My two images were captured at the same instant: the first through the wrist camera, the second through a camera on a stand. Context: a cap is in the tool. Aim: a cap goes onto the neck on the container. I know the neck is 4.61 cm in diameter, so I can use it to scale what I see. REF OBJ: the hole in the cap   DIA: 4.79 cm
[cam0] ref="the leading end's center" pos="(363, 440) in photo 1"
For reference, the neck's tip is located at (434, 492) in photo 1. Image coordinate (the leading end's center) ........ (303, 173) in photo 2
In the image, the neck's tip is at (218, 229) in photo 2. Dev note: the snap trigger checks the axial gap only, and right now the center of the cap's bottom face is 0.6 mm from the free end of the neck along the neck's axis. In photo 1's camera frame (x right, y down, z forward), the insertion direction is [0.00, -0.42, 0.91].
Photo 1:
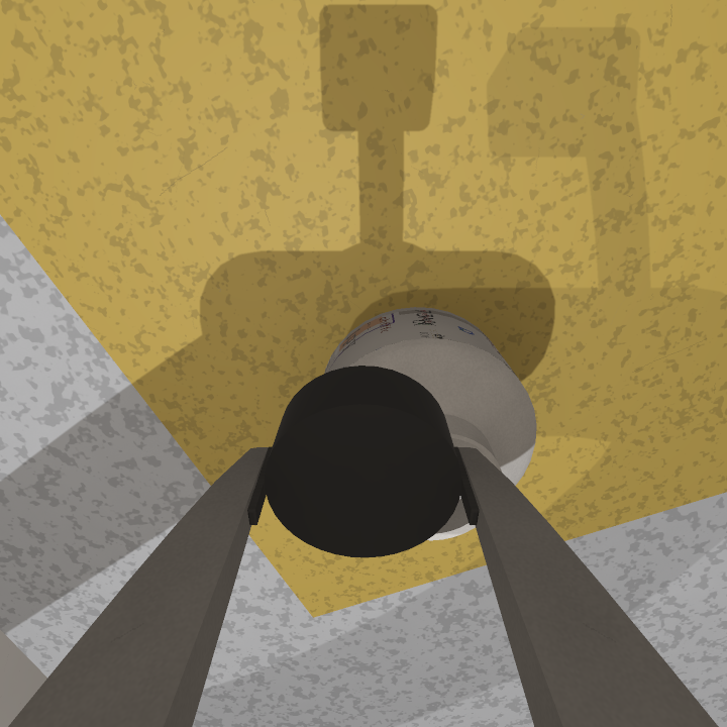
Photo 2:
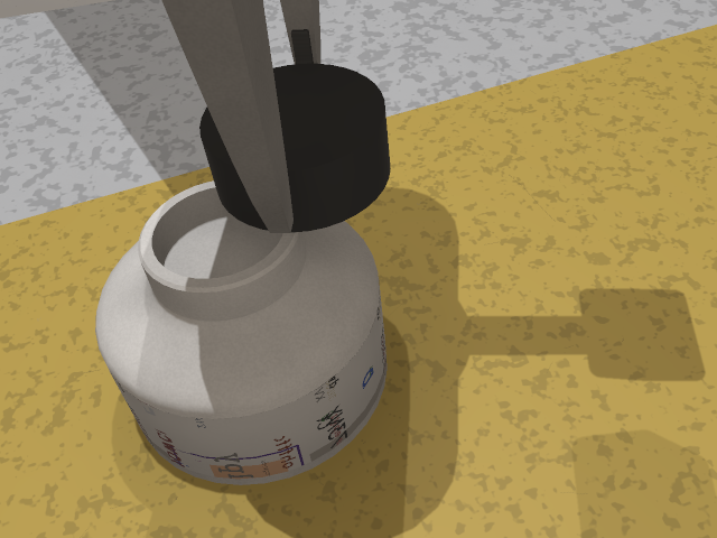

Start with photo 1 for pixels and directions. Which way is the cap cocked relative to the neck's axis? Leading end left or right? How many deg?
1° right
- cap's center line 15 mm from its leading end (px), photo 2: (295, 132)
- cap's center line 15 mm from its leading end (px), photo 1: (363, 472)

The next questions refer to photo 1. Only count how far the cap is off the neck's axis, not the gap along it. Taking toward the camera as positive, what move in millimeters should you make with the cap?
-24.2 mm

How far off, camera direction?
24.2 mm too close to the camera.
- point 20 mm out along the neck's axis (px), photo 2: (201, 174)
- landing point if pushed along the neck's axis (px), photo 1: (363, 439)
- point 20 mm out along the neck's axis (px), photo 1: (445, 540)
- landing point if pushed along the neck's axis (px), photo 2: (304, 175)

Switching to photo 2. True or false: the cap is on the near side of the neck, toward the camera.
False

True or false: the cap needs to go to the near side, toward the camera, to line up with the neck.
True
